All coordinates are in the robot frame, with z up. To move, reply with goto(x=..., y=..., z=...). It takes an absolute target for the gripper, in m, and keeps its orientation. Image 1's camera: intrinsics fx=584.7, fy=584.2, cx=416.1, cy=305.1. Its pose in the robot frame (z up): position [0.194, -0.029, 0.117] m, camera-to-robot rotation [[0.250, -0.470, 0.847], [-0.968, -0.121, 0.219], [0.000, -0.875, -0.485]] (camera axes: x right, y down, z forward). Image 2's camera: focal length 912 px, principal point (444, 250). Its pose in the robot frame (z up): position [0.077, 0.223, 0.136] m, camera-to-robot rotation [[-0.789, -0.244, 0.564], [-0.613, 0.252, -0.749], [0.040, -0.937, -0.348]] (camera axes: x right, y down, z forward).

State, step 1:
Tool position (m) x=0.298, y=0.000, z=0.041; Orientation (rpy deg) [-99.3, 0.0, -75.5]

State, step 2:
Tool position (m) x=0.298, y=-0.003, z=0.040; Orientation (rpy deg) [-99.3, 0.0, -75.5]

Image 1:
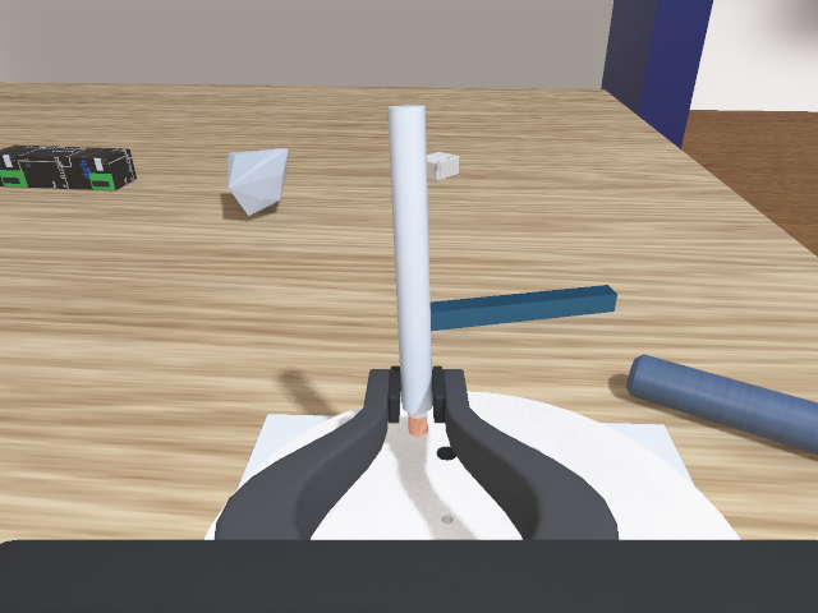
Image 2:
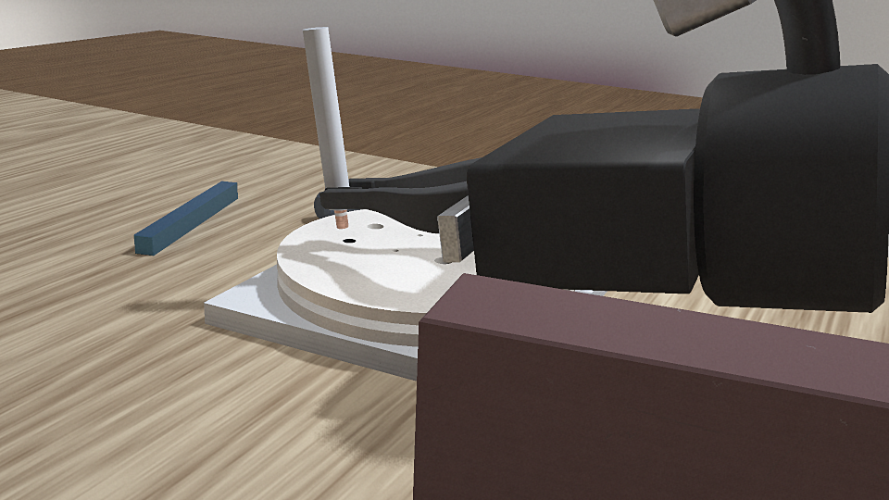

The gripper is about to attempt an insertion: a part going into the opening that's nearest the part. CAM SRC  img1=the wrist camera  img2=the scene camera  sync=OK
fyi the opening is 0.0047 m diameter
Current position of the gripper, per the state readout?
x=0.298, y=-0.003, z=0.040

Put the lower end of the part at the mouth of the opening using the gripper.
goto(x=0.301, y=-0.009, z=0.032)

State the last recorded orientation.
[-99.3, 0.0, -75.5]

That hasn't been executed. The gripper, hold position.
goto(x=0.298, y=-0.003, z=0.040)
